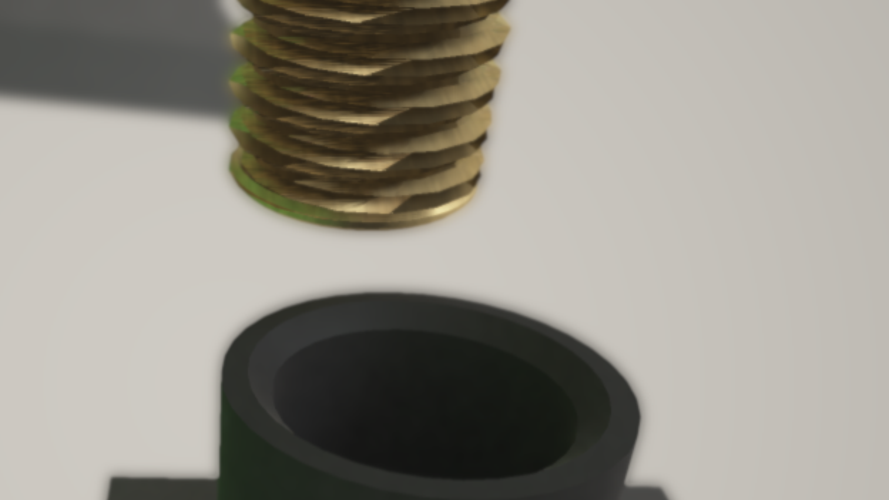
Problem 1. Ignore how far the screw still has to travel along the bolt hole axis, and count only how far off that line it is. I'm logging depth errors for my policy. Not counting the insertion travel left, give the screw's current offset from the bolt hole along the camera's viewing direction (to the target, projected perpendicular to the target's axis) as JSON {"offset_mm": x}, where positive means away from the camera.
{"offset_mm": 15.8}
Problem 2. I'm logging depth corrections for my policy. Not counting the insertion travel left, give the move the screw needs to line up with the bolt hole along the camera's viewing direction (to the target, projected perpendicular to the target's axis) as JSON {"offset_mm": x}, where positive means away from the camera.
{"offset_mm": -15.8}
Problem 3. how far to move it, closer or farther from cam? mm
closer, 15.8 mm
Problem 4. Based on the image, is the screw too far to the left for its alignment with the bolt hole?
Yes
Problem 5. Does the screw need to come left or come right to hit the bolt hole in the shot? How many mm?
Right, 6.7 mm
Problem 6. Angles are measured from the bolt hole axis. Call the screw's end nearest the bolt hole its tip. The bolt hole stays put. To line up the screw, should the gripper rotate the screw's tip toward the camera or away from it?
Rotate the tip 6° toward the camera.
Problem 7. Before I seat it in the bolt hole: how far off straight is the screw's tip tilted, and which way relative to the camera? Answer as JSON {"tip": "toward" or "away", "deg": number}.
{"tip": "away", "deg": 6}
